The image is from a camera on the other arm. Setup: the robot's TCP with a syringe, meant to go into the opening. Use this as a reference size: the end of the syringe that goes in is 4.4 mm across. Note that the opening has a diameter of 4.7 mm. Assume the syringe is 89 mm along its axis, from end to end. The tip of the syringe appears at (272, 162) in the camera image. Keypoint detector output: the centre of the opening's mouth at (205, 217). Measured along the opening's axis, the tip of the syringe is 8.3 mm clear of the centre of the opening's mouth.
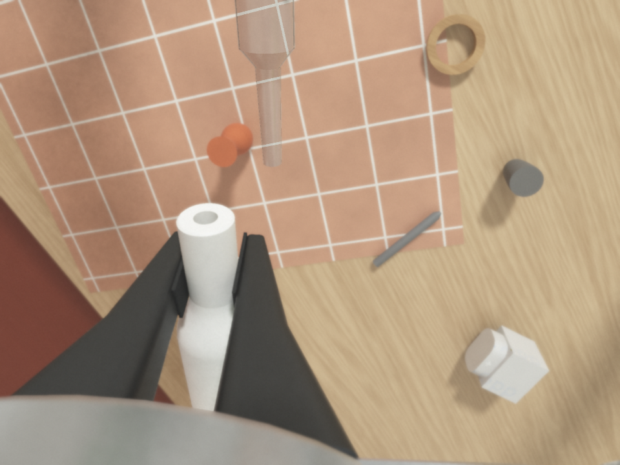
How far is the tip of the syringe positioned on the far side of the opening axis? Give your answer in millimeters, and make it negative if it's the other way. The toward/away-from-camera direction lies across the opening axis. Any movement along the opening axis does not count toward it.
4.8

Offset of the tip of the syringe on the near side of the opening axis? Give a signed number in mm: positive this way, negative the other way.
-4.8

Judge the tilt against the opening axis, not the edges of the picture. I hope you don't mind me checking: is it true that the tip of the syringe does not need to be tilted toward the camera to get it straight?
Yes

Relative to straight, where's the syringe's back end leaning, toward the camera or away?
It's leaning away from the camera.

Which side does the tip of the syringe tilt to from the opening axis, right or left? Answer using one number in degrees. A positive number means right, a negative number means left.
1

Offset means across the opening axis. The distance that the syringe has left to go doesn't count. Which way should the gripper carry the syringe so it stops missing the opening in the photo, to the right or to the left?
It should carry it to the left.

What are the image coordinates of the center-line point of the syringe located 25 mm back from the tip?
(265, 18)

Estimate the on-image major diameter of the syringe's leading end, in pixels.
18 px

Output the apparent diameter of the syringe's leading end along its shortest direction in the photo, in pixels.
8 px

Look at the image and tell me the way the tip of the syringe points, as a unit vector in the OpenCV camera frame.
[0.00, 0.83, 0.56]

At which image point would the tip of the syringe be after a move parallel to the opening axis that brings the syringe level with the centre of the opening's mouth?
(273, 200)
